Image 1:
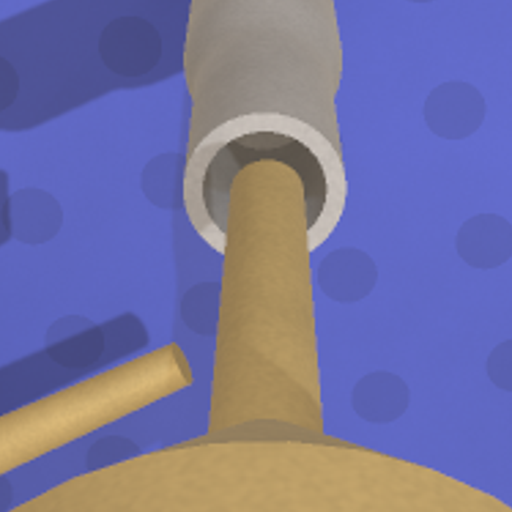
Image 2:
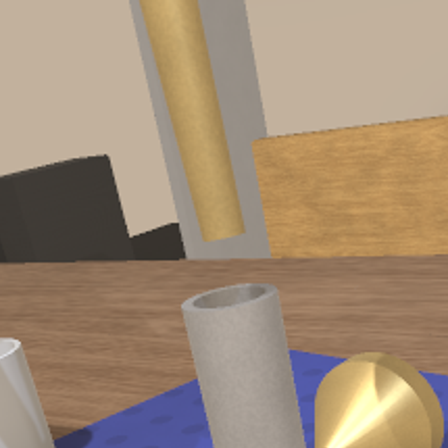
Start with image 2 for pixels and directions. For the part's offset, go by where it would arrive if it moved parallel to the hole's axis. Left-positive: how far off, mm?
-1.4 mm

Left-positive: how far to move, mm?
1.4 mm

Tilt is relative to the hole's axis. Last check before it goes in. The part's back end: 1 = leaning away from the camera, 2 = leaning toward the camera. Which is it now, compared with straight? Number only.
1

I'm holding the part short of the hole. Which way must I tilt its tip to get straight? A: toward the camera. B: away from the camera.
B

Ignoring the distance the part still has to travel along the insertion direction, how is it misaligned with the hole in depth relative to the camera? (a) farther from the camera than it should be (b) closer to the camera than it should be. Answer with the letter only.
b

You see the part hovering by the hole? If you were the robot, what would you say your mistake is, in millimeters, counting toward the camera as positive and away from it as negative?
+4.2 mm

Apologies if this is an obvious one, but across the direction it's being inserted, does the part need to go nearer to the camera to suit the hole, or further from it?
further

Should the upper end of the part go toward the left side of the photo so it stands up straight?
No

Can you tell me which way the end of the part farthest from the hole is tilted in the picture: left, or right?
Left

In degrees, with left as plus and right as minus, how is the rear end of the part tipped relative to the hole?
+2°
